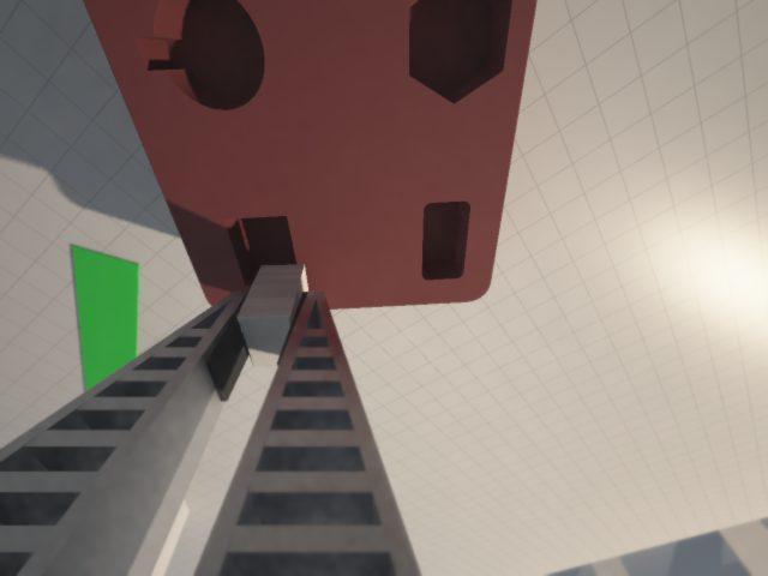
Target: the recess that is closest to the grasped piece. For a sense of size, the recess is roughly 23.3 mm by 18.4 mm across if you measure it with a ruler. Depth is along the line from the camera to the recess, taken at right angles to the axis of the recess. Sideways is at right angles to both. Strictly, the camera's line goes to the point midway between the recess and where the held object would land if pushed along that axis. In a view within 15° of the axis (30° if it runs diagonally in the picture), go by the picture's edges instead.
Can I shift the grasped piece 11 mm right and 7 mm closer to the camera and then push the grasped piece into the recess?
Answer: Not yet. That move goes the wrong way. Turn the grasped piece 2° counterclockwise, as seen from its tail end. Shift the grasped piece 11 mm left and 7 mm closer to the camera. Then slide it straight in.

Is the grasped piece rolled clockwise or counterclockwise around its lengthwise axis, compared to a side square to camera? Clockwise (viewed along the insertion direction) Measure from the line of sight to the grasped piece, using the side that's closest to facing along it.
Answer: Counterclockwise

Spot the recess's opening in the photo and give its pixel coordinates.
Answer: (264, 252)

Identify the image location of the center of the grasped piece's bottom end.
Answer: (288, 288)

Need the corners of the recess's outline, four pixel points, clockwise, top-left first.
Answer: (223, 219), (286, 215), (300, 282), (245, 285)

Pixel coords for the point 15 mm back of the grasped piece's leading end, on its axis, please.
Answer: (278, 318)

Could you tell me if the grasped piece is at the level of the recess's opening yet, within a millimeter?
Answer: No

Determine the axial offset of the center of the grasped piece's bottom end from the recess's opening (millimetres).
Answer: 3

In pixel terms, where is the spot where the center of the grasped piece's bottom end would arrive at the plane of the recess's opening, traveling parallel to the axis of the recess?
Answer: (289, 282)
